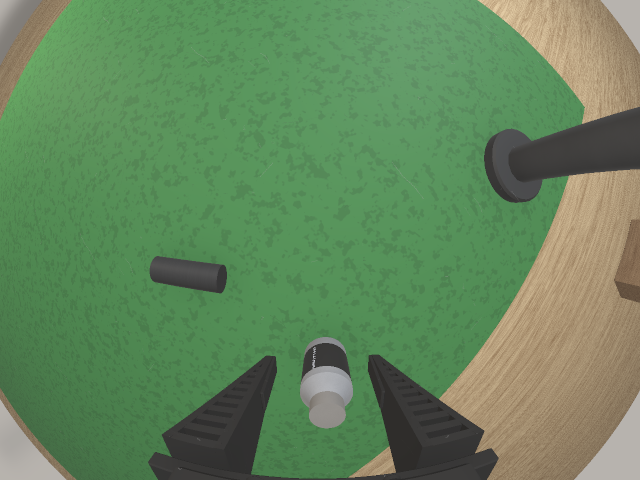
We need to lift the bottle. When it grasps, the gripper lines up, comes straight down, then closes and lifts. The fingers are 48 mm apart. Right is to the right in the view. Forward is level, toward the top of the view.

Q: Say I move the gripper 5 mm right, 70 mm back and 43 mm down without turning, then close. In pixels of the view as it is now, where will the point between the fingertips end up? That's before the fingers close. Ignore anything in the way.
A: [328, 410]

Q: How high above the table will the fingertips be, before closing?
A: 96 mm

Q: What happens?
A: It's held firmly, and lifts cleanly.

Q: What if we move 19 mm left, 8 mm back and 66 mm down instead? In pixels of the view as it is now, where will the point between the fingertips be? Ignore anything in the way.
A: [296, 329]

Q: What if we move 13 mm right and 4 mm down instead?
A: [347, 360]

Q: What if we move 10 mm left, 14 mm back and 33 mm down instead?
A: [307, 357]

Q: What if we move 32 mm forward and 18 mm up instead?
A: [322, 322]

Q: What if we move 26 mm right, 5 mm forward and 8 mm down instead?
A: [369, 347]

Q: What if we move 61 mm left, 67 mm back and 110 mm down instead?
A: [260, 363]

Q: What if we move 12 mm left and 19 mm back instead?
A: [301, 392]

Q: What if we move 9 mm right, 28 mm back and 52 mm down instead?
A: [333, 361]
